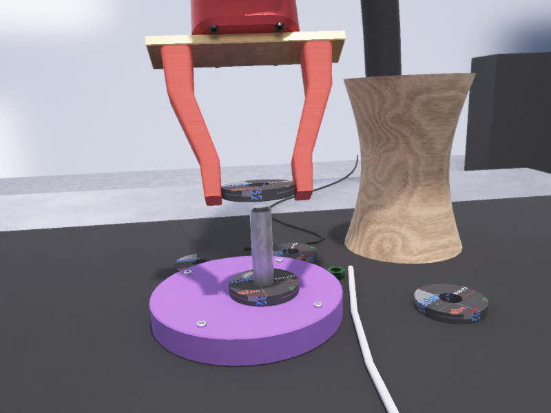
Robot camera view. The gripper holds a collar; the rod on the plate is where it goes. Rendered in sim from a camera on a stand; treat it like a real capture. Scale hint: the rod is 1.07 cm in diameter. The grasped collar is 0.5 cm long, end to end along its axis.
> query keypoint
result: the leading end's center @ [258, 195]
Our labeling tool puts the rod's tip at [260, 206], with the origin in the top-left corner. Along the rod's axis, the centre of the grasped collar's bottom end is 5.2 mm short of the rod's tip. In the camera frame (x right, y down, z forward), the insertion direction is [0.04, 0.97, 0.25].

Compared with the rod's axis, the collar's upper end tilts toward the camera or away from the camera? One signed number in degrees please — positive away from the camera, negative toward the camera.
+3
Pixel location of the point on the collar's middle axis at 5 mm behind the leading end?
[257, 185]
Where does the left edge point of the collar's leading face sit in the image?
[221, 197]
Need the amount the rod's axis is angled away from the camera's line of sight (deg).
76 degrees
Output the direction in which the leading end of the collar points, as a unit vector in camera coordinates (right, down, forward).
[0.05, 0.98, 0.20]
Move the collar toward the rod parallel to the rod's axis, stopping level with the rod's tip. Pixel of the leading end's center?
[258, 205]
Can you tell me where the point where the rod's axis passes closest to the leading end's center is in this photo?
[259, 195]
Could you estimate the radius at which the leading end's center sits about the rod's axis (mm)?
1.9 mm
